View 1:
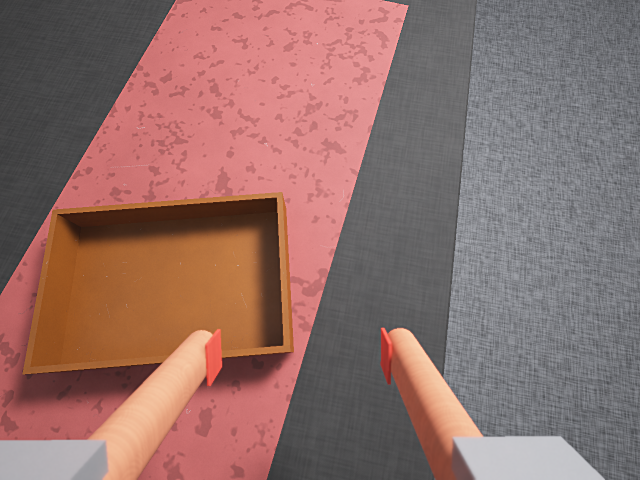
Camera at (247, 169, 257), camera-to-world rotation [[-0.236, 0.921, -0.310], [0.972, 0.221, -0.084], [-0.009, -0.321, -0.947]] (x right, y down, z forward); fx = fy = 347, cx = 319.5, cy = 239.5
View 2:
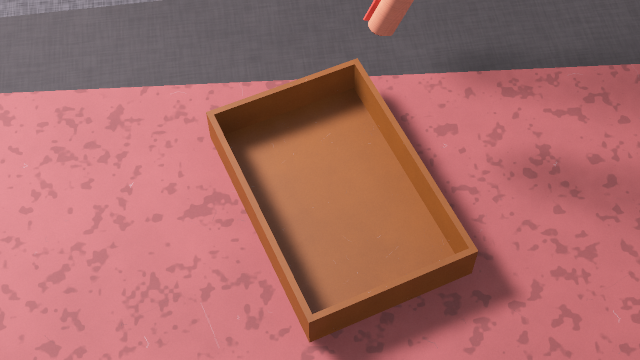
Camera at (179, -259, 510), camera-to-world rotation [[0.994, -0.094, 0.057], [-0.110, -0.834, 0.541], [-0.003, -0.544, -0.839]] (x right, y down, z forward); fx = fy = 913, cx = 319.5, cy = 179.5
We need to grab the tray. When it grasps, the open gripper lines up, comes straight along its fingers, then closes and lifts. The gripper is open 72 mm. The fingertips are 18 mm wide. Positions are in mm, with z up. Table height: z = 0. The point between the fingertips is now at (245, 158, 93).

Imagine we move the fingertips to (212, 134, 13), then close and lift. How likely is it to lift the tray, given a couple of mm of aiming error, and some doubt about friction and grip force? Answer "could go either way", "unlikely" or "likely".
likely

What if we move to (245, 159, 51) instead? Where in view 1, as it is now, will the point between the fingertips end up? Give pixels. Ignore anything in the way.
(307, 349)

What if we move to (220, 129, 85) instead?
(258, 283)

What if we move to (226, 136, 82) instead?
(268, 299)

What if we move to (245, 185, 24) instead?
(348, 360)
